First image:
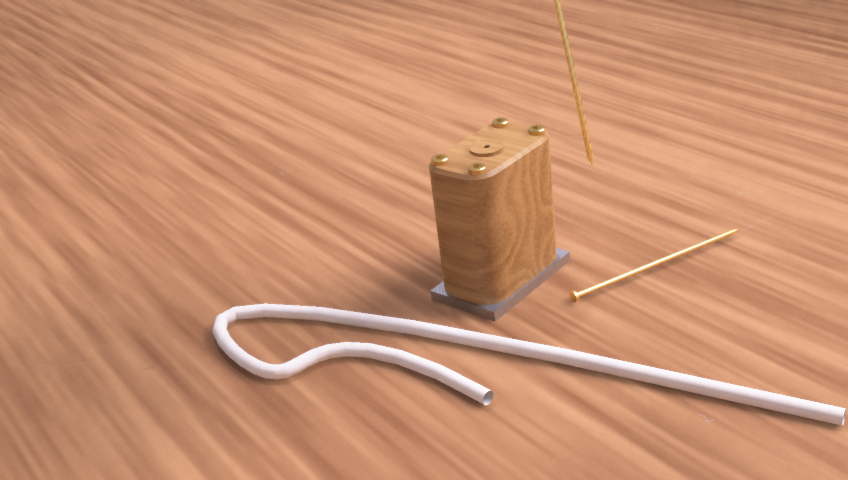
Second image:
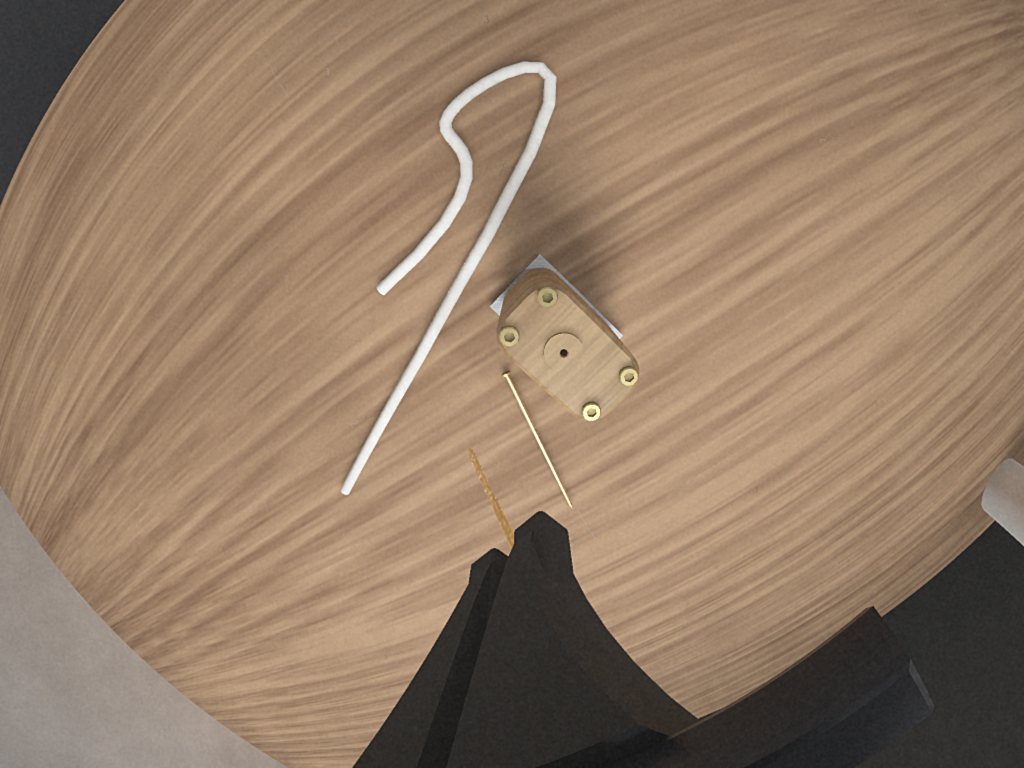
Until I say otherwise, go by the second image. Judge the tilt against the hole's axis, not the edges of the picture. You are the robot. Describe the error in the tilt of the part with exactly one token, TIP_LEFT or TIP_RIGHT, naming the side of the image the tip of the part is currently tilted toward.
TIP_LEFT

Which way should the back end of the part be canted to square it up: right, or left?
It should be canted left.

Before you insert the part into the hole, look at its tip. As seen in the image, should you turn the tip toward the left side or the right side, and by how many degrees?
The right side, 15 degrees

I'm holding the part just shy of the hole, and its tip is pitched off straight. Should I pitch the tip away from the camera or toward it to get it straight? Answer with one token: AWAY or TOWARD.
TOWARD

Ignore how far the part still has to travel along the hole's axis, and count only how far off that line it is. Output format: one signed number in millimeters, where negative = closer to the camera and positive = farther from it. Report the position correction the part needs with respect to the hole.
-32.4

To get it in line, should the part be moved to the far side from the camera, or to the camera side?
To the camera side, 32.4 mm.

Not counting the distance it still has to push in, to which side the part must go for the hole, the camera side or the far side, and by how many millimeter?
To the camera side, 32.4 mm.

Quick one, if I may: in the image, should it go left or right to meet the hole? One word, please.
right

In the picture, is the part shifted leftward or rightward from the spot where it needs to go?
It's shifted leftward.

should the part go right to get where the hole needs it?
yes
